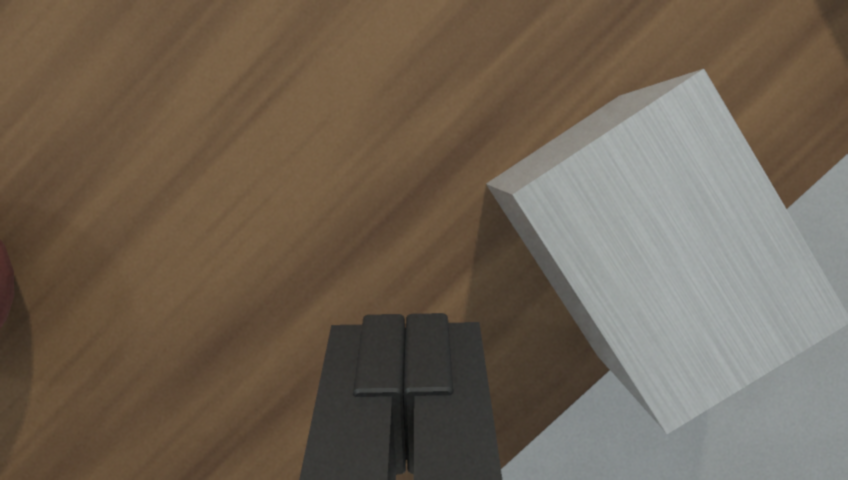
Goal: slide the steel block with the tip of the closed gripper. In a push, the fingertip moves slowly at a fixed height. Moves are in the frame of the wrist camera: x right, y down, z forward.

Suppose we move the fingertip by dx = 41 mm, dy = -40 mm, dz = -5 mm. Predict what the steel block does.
It slides, and turns clockwise by about 35° (seen from above).
